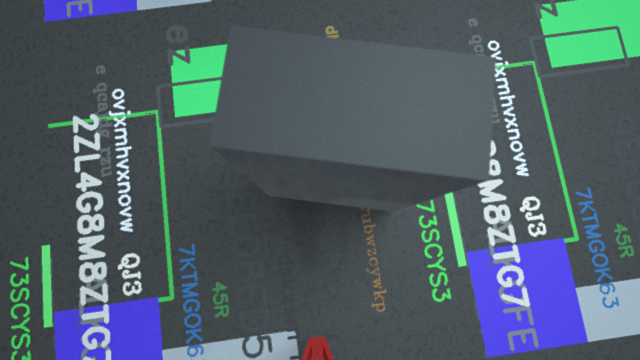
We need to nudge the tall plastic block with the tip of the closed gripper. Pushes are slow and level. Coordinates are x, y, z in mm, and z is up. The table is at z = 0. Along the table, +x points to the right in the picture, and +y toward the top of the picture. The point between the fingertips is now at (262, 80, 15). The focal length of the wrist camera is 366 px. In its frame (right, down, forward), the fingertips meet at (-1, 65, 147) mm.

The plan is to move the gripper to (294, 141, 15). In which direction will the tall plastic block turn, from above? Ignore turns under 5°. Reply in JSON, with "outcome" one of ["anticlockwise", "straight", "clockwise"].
{"outcome": "anticlockwise"}

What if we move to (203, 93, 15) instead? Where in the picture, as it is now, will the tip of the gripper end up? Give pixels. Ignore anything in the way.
(173, 308)
